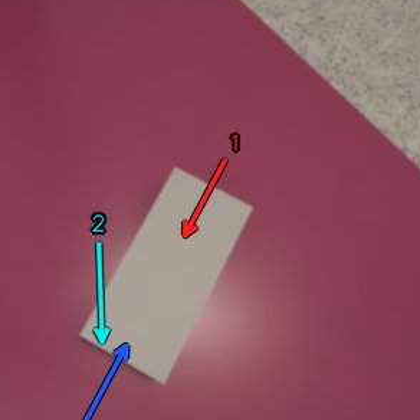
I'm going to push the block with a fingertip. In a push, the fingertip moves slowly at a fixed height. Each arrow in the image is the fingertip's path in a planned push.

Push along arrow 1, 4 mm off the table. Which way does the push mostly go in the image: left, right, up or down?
down

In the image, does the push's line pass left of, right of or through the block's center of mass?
Through it

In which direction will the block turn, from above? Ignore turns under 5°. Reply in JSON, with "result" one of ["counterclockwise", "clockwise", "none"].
{"result": "none"}
